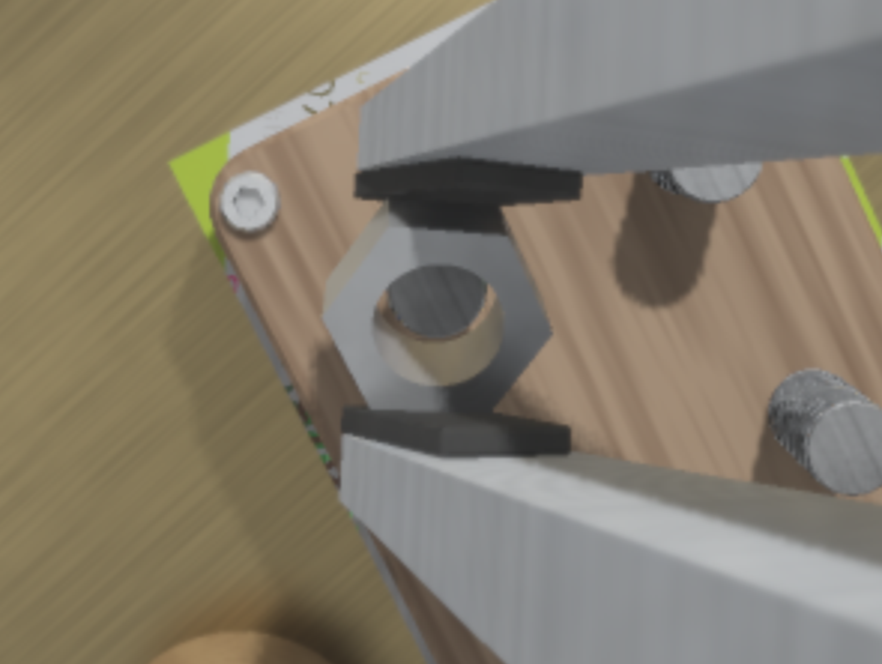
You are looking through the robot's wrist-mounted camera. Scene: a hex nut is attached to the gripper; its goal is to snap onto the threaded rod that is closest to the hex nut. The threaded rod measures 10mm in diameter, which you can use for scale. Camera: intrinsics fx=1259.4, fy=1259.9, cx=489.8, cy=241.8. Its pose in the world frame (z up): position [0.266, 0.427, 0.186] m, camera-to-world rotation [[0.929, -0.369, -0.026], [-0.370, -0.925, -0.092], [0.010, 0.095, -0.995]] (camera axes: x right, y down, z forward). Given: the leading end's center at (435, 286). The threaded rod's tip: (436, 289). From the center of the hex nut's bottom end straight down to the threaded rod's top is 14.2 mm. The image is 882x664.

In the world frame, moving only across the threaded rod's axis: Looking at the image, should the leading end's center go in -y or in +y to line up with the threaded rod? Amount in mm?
-y, 1.9 mm

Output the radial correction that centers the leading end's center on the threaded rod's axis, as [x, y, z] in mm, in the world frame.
[-1.1, -1.9, 0.0]

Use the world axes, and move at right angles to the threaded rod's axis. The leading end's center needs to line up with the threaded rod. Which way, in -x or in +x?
-x

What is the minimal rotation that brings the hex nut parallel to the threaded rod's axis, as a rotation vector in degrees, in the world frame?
[-14, 2, 0]

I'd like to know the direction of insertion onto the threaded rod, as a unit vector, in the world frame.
[0.00, 0.00, -1.00]

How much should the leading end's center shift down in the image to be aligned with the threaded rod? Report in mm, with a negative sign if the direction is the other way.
2.2

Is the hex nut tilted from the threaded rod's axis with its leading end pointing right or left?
Left

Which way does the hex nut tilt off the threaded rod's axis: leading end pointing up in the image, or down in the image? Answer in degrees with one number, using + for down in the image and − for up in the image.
-14

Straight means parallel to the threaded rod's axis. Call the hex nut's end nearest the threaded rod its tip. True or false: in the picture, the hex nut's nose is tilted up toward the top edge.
True
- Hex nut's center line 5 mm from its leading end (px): (437, 309)
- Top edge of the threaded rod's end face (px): (436, 240)
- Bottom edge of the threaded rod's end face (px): (436, 338)
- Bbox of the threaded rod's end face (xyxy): [387, 241, 485, 338]
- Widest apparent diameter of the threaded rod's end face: 98 px
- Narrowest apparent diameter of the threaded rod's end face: 97 px
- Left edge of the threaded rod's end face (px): (387, 290)
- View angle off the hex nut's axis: 22 degrees
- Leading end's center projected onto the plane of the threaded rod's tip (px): (440, 267)
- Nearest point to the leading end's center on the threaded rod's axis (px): (431, 311)
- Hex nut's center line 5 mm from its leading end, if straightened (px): (433, 294)
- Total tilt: 15 degrees
